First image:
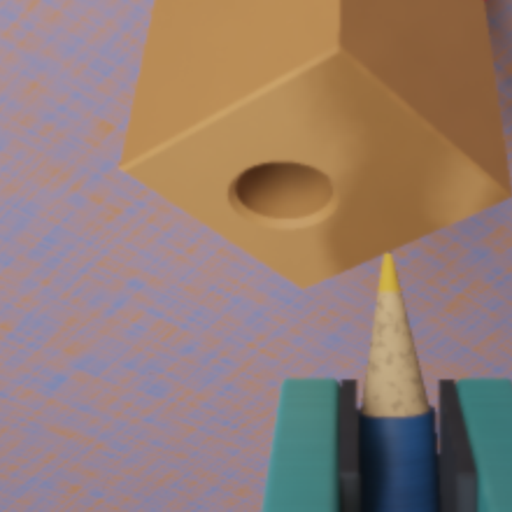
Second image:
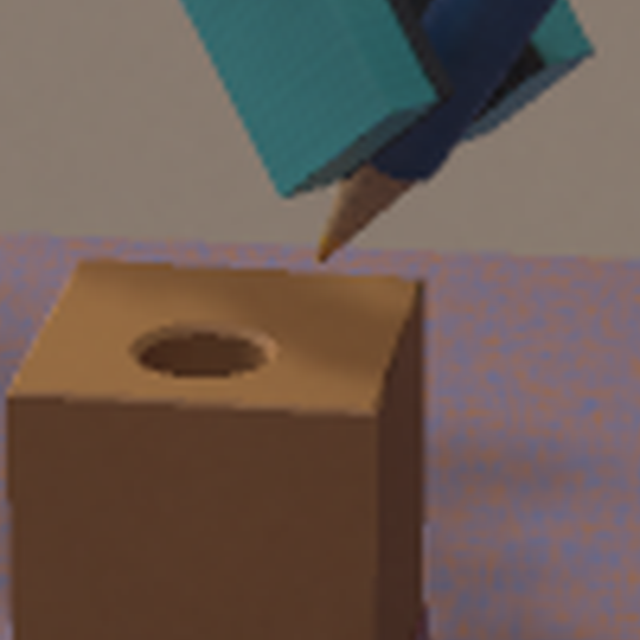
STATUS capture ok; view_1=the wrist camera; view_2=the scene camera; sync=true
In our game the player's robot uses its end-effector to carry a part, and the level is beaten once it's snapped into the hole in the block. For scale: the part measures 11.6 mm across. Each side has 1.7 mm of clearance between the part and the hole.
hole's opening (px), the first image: (283, 196)
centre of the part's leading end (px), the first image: (387, 253)
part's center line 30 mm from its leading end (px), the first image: (398, 473)
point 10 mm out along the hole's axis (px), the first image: (280, 253)
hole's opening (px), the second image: (203, 349)
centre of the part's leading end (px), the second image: (319, 259)
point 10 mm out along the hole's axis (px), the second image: (202, 271)
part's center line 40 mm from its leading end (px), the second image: (465, 43)
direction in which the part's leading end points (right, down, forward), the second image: [-0.52, 0.61, 0.60]
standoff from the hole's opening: 8 mm
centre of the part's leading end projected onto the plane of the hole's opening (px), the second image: (319, 321)
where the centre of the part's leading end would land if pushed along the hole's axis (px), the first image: (386, 207)
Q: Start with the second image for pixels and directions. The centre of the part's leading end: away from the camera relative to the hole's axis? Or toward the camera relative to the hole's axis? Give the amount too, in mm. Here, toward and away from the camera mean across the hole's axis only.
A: away, 8 mm
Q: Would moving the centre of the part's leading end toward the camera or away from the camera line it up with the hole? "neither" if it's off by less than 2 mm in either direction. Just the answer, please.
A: toward
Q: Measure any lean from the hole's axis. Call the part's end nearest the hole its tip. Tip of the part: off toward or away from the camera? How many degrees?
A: Away, 25.8°
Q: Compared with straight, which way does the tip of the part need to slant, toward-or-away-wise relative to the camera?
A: Toward the camera
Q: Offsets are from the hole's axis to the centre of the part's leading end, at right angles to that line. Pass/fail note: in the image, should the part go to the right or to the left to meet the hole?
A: To the left
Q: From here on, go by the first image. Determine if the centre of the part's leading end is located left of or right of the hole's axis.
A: right
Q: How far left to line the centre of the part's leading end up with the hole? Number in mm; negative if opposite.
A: 16
